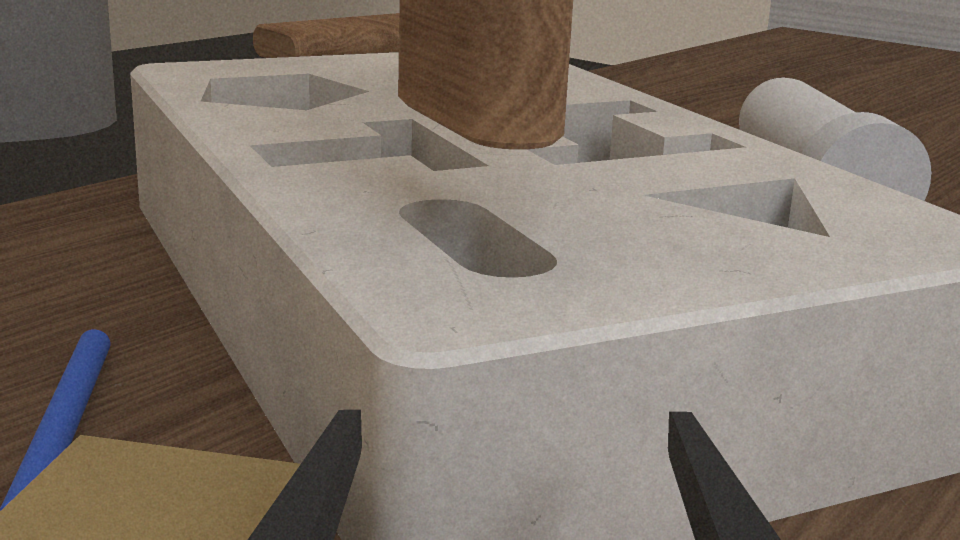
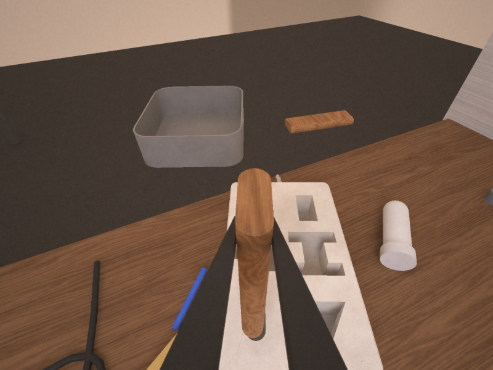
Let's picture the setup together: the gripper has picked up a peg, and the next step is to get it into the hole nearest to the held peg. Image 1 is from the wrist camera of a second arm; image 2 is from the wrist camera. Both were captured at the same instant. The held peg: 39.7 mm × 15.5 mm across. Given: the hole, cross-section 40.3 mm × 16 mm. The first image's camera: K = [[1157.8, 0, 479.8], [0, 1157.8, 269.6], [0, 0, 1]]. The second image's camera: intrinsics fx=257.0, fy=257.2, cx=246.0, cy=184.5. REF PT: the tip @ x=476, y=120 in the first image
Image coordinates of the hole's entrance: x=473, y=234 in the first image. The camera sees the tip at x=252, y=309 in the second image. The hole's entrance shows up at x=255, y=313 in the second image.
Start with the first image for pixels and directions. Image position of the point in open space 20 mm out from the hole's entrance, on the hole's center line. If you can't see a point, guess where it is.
x=478, y=116
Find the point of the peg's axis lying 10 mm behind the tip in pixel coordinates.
x=478, y=56
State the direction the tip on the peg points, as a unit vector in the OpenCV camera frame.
[-0.04, 0.94, 0.34]
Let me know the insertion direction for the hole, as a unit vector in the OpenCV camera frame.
[-0.04, 0.93, 0.36]
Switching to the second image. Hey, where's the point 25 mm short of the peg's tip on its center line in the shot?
x=252, y=294
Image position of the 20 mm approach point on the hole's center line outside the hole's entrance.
x=255, y=303
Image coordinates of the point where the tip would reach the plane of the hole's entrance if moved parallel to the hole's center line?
x=252, y=318
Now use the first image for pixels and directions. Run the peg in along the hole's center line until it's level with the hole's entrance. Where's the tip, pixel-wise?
x=471, y=244
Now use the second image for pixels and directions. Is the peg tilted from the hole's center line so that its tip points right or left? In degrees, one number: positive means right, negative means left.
0
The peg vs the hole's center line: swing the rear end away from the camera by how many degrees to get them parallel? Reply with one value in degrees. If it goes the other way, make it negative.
-1
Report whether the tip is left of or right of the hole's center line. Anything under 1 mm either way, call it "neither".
left
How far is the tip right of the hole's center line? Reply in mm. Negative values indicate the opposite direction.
-2
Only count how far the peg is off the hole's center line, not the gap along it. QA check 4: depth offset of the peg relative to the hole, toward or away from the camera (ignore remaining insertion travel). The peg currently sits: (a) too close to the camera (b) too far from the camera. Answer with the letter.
a
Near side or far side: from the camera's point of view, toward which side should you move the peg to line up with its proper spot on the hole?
Far side
